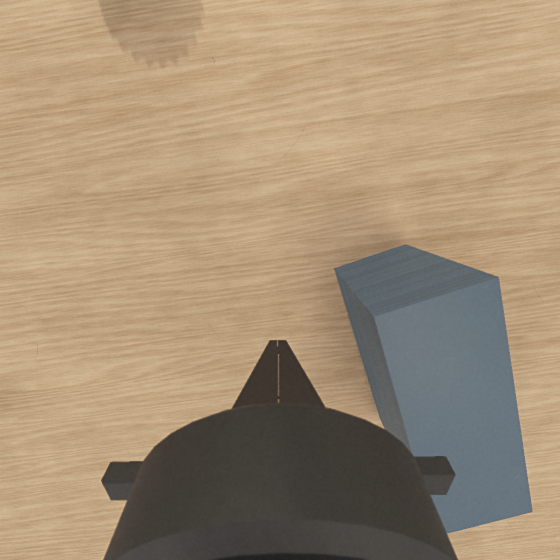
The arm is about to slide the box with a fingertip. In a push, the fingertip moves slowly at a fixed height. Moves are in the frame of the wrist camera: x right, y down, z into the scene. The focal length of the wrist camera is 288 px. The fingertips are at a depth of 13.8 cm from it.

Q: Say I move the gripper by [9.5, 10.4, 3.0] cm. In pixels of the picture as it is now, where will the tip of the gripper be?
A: [441, 511]

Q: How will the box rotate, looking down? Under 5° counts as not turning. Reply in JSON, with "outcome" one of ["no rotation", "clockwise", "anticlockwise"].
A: {"outcome": "anticlockwise"}

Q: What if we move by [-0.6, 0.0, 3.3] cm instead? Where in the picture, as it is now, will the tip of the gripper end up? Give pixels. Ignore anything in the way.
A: [268, 332]

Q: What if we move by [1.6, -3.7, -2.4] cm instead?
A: [316, 265]

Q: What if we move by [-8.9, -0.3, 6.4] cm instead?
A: [150, 320]

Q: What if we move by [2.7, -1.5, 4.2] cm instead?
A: [322, 305]

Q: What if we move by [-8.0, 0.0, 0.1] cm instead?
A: [111, 344]

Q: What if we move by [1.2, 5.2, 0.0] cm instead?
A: [303, 454]

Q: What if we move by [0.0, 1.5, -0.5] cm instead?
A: [277, 380]

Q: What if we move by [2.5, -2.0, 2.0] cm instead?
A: [323, 301]
